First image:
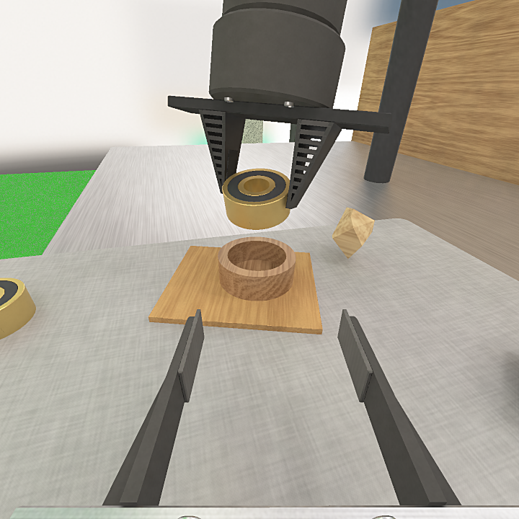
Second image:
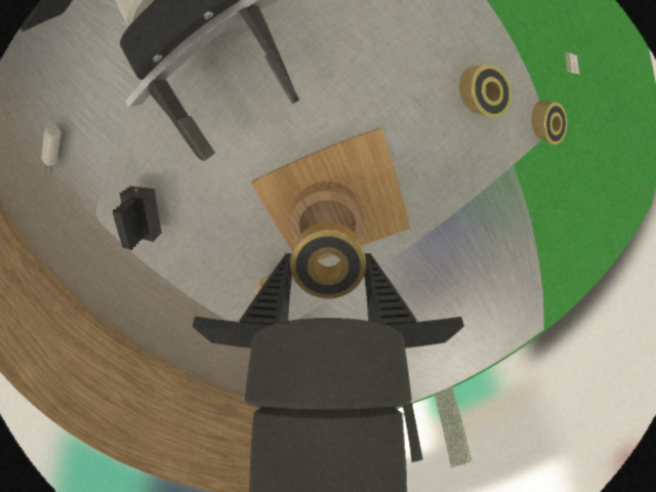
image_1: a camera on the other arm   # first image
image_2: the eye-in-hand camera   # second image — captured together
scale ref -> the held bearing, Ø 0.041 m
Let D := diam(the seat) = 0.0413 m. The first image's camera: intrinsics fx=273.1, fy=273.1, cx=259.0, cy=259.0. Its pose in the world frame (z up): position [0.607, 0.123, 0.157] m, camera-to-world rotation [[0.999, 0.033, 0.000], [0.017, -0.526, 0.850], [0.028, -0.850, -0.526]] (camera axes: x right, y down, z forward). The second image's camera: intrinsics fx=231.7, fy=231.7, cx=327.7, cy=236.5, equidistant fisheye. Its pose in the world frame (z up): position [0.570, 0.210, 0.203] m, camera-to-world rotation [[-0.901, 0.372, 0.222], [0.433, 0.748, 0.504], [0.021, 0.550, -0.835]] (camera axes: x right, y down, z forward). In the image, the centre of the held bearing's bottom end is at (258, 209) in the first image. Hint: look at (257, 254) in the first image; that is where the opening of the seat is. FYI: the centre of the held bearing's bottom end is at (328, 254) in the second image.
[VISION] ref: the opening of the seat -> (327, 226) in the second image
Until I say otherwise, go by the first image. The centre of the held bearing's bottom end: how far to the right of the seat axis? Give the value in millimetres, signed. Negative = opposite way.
0
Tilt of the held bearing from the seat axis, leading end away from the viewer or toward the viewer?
away
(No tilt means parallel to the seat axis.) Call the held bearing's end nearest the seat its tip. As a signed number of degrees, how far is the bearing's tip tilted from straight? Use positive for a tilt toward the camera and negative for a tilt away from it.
-14°
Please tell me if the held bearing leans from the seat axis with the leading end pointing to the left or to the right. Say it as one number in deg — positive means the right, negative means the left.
5
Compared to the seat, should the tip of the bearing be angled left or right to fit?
Left.
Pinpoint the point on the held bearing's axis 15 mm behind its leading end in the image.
(256, 188)
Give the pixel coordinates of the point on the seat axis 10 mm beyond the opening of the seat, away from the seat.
(257, 241)
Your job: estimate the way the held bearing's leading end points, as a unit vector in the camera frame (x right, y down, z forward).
[0.05, 0.69, 0.72]
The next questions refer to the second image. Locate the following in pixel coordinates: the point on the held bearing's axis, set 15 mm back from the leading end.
(328, 265)
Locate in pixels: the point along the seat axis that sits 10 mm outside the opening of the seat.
(327, 233)
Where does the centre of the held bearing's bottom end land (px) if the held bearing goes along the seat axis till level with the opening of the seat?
(327, 226)
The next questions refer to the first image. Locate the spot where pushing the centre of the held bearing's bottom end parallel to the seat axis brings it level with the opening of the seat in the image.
(256, 254)
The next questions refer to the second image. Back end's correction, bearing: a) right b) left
a
